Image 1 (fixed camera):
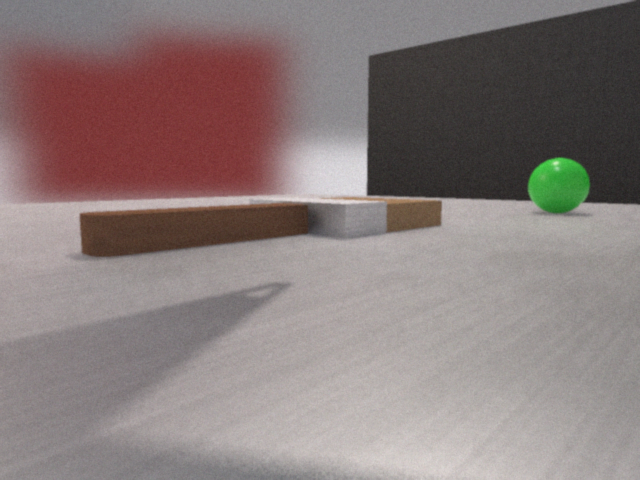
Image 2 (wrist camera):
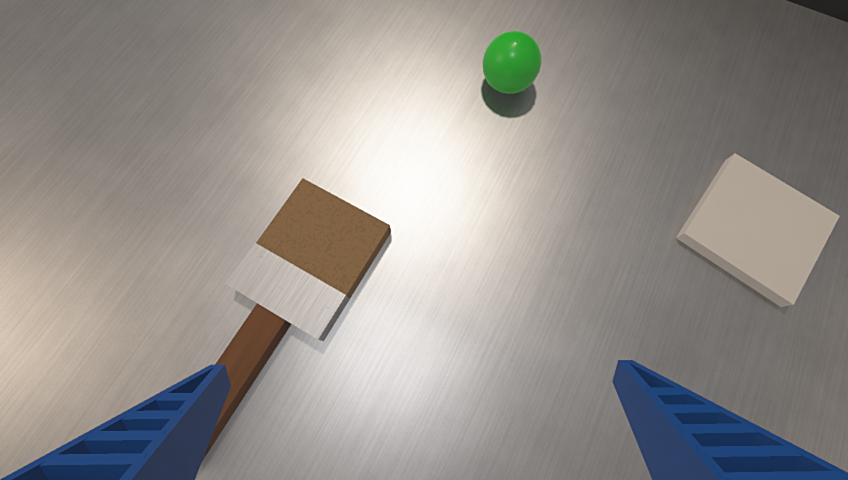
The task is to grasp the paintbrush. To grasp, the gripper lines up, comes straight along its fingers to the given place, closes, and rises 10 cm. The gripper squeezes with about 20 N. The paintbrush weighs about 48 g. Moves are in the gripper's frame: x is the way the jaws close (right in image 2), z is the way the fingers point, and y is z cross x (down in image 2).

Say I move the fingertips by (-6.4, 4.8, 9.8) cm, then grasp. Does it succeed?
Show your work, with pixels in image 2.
Open fingertips: (201, 304) and (395, 302)
Their height above the table: 1.2 cm
Way in: clear.
The fingers overlap it by 0.6 cm from their tips.
They meet a corner or a slope.
That's too steep for friction to hold.
Answer: No.

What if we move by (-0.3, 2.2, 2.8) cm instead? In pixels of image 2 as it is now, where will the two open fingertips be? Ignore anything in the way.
(267, 362) and (560, 359)
